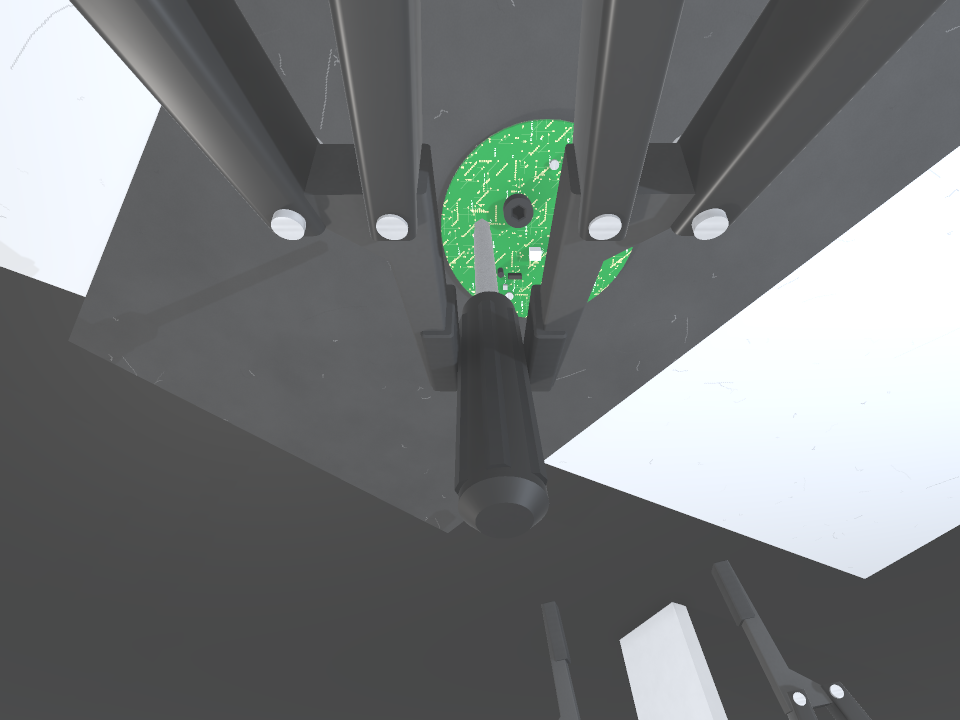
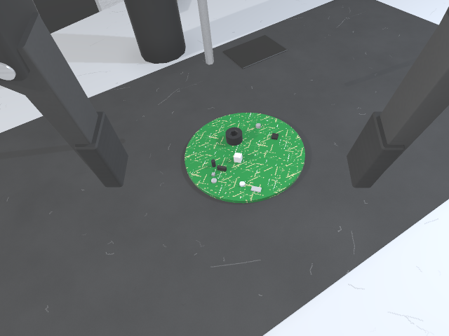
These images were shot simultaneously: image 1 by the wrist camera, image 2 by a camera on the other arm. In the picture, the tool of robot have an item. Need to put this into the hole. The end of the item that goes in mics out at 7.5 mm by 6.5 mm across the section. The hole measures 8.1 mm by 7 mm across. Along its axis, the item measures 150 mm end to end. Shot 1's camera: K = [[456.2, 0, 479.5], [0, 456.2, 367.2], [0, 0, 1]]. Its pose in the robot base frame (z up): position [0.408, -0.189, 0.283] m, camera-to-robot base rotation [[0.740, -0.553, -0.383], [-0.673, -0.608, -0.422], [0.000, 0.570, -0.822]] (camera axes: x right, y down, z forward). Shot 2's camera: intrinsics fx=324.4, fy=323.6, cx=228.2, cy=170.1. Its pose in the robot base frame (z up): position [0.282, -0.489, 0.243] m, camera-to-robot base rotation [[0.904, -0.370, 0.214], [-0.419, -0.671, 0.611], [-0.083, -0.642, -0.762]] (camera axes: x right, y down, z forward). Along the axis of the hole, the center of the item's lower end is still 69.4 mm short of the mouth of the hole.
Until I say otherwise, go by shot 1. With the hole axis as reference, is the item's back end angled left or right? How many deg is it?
Right, 1 degree

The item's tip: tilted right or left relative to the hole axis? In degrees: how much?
Left, 1 degree

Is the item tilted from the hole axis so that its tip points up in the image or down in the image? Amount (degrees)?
Up, 1 degree

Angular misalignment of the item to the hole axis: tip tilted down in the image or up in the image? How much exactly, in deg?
Up, 1 degree

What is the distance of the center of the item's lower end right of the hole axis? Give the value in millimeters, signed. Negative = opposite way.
-22

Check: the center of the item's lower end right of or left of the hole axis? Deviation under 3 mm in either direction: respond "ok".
Left

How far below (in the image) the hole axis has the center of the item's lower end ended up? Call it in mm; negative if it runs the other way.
-14

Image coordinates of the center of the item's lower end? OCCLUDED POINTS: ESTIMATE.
(481, 226)

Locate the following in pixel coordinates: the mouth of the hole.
(518, 213)

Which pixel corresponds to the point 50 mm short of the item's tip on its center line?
(485, 274)

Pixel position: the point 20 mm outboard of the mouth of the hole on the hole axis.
(521, 224)

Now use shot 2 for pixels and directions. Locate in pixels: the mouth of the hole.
(233, 132)

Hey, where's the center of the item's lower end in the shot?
(210, 62)

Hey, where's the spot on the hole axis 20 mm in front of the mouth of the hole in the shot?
(232, 118)

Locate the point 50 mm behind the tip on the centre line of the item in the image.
(202, 6)

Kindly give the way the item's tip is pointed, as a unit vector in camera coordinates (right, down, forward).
[0.07, 0.62, 0.78]

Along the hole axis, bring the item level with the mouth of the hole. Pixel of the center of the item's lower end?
(218, 120)

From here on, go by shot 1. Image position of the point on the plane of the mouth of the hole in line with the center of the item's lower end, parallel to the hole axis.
(481, 187)
